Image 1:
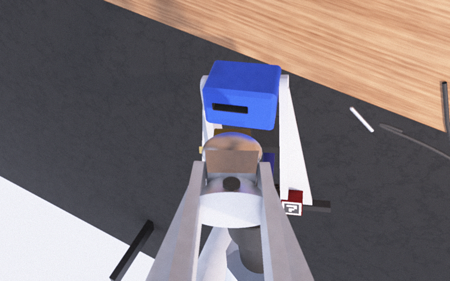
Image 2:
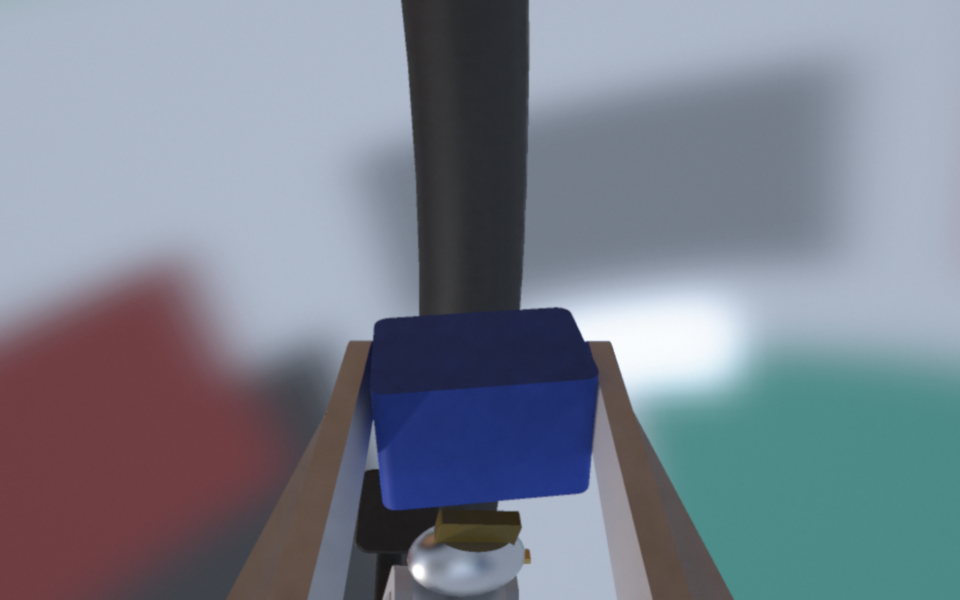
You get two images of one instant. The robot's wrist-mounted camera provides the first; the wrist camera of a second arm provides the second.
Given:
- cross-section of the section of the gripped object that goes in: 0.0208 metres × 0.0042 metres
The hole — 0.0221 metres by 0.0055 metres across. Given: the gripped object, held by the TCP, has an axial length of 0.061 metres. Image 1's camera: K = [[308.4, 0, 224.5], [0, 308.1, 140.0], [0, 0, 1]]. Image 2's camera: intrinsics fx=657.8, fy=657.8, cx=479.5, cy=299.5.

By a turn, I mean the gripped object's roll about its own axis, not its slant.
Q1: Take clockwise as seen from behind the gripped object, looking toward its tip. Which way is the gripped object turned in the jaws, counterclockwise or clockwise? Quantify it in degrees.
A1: 0°
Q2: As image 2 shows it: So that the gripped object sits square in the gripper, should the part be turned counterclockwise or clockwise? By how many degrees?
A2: 0°
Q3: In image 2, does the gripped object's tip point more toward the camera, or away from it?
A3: toward
